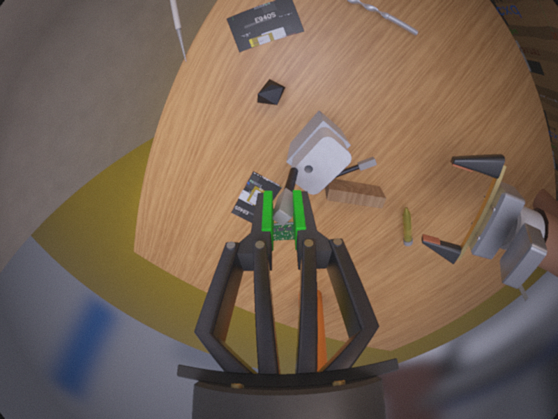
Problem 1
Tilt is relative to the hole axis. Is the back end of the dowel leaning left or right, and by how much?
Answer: Left, 4°
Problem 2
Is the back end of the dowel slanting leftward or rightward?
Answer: It slants leftward.
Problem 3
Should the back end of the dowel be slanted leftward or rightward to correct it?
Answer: It should be slanted rightward.
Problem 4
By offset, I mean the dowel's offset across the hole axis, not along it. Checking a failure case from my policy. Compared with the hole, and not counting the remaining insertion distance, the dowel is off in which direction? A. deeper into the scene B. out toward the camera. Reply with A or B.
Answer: B
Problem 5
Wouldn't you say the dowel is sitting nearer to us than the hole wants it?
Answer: Yes
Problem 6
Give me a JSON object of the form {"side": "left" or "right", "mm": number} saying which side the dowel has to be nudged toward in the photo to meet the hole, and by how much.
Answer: {"side": "right", "mm": 13}
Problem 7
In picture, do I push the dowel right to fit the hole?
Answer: Yes
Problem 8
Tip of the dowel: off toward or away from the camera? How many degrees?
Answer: Toward, 2°
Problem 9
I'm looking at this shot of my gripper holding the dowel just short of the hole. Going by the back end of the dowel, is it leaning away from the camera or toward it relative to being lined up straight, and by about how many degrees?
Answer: Away from the camera, 2°
